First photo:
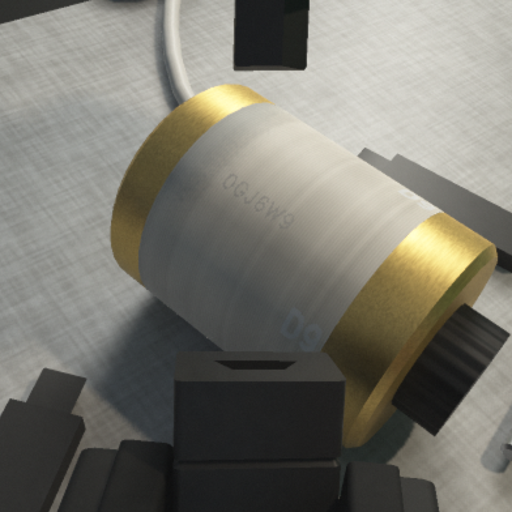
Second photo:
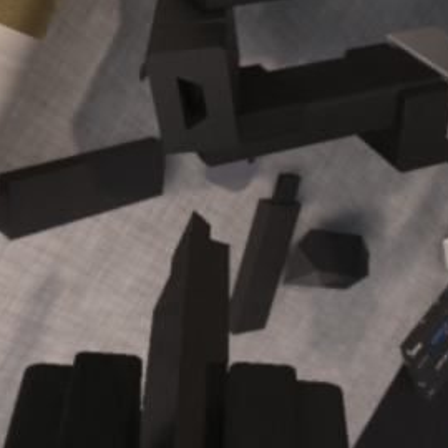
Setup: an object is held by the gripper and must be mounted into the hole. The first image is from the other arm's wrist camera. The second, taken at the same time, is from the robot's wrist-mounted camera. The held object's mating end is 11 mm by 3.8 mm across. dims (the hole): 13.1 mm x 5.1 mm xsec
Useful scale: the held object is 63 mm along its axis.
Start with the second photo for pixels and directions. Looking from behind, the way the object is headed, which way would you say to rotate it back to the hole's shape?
Counterclockwise.

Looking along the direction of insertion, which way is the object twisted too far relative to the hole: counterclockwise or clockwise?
clockwise

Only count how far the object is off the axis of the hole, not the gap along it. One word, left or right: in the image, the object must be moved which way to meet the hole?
left

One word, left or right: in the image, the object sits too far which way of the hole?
right
